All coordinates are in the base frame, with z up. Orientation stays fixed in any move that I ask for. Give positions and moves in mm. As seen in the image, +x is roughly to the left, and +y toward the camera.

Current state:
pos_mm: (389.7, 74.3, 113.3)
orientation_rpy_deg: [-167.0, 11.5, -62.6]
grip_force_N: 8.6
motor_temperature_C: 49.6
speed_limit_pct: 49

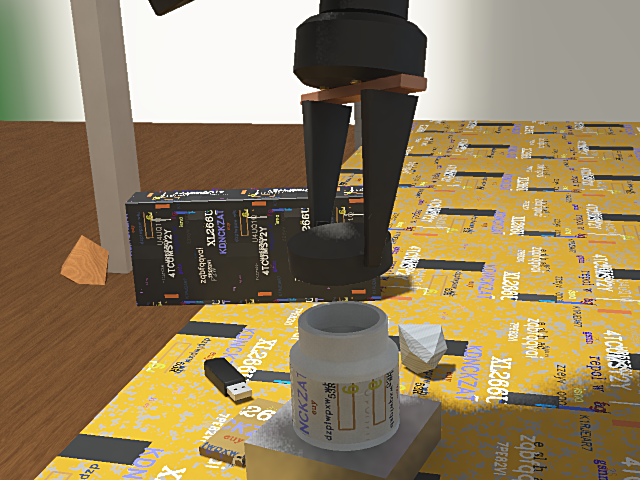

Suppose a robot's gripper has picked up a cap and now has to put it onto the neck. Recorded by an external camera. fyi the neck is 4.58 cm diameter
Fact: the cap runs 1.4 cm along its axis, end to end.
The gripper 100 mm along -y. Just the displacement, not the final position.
(0.0, -100.0, 0.0)
